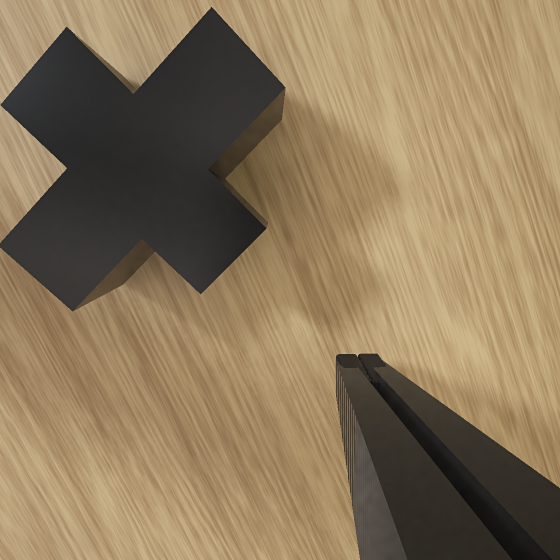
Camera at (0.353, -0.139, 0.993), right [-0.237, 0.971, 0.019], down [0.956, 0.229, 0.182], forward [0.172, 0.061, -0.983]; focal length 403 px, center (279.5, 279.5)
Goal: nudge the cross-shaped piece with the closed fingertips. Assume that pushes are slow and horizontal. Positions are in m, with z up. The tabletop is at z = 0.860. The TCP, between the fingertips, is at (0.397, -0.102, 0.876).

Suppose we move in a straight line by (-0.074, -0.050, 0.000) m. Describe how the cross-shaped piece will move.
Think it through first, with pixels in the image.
The push goes from (356, 372) to (252, 84).
In the image, it goes mostly up.
The center of mass is at (158, 174).
The push's line passes right of the center of mass.
Pushing up, right of the center of mass, turns it counterclockwise.
Answer: It slides, and turns counterclockwise by about 20° (seen from above).

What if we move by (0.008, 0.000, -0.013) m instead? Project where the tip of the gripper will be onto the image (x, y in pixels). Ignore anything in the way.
(342, 379)

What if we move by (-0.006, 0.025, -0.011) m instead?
(425, 358)

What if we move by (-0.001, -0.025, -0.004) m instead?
(279, 348)

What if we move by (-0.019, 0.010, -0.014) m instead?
(390, 310)
